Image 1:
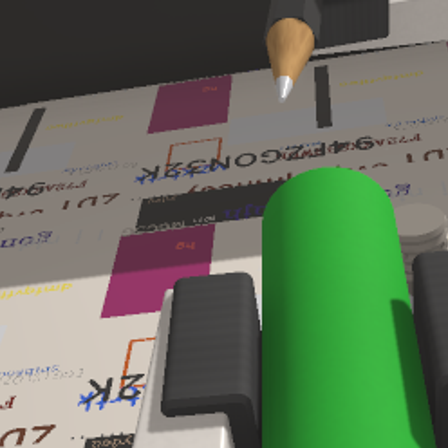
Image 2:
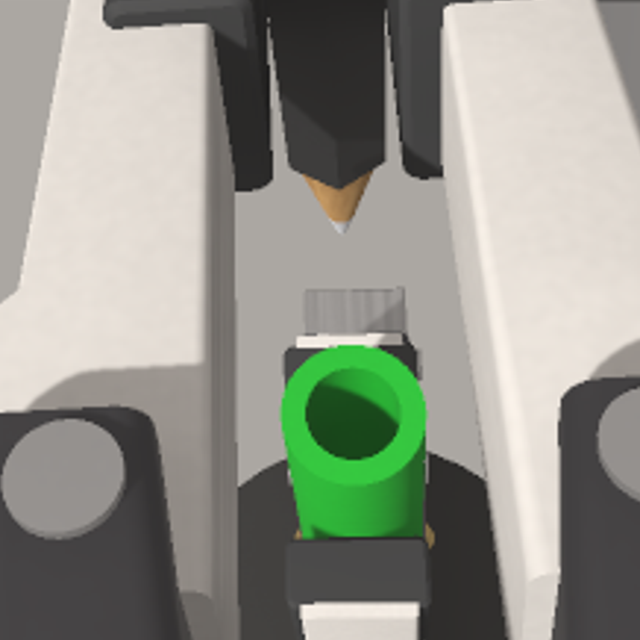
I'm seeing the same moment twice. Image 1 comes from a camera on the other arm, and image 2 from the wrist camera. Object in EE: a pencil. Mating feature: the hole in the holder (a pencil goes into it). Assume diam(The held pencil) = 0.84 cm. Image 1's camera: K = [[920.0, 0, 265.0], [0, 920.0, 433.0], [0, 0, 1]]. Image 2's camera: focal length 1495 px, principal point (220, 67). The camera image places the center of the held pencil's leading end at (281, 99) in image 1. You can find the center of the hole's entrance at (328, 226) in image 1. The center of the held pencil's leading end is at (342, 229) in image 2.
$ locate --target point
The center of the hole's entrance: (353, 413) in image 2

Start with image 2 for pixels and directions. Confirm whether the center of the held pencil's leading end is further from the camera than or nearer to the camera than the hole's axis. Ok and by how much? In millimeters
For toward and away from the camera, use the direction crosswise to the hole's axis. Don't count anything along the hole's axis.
4.7 mm further
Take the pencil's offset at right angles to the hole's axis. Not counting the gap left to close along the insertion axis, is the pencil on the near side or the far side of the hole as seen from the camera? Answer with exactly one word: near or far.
far
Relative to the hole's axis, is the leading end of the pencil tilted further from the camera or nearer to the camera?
Further
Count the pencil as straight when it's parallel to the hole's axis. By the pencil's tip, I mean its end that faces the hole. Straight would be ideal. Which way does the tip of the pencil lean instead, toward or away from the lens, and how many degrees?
Away from the lens, 5.0°
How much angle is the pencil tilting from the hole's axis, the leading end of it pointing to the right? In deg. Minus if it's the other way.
0.0
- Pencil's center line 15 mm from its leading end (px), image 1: (289, 51)
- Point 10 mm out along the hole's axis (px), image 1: (323, 179)
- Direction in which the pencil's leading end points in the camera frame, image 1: [-0.08, 0.72, -0.68]
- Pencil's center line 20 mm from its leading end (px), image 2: (334, 127)
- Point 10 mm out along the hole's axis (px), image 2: (350, 376)
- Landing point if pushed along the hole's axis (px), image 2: (352, 368)
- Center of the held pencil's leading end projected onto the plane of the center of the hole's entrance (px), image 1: (285, 232)
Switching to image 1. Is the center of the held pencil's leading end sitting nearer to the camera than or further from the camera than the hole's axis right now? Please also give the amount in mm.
0.3 mm further
